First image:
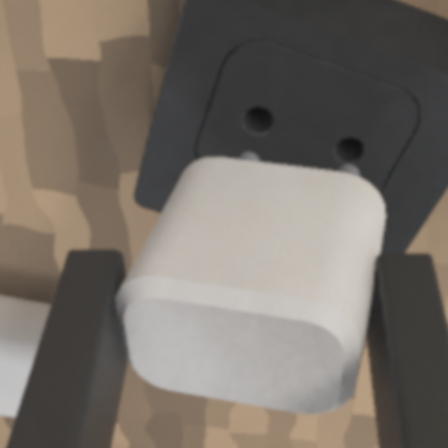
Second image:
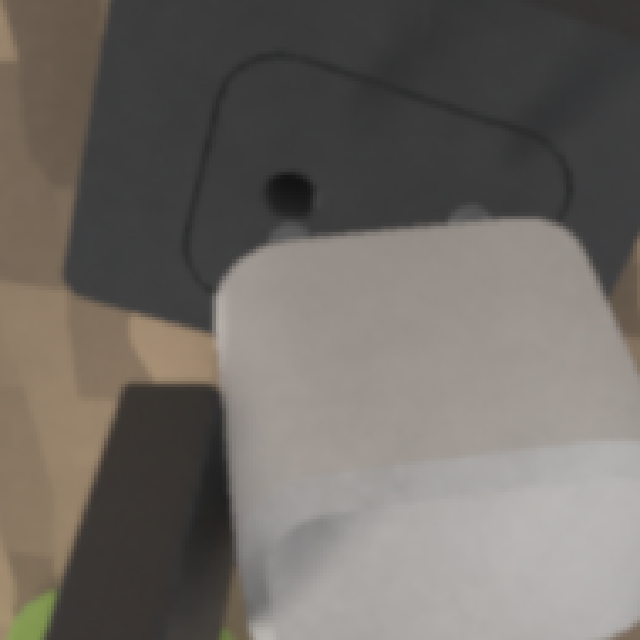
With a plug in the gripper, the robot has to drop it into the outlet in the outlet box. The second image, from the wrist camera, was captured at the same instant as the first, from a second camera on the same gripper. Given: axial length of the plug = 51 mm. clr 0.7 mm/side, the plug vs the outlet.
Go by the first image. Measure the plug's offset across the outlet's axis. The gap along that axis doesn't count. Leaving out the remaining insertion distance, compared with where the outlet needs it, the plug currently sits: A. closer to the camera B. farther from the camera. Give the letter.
B

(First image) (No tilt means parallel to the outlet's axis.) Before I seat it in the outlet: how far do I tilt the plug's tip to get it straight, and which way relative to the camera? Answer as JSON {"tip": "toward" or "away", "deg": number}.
{"tip": "toward", "deg": 3.2}

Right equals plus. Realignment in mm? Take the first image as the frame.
1.2 mm

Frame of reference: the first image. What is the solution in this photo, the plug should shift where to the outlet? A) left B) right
B

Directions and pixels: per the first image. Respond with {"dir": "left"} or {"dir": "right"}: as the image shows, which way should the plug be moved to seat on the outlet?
{"dir": "right"}

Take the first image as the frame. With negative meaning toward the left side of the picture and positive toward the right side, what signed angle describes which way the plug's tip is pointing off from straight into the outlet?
+10.8°

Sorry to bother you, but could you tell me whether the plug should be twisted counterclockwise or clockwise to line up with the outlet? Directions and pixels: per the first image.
Clockwise
